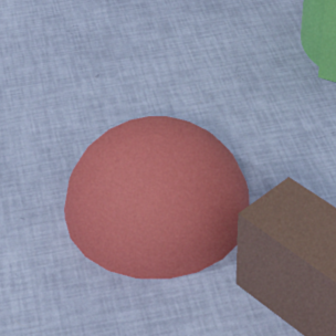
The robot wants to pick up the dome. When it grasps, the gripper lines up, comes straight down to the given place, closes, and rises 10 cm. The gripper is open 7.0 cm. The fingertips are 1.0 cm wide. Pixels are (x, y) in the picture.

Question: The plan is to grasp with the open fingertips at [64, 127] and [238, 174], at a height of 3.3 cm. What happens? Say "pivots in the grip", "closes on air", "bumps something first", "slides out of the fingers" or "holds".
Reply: slides out of the fingers
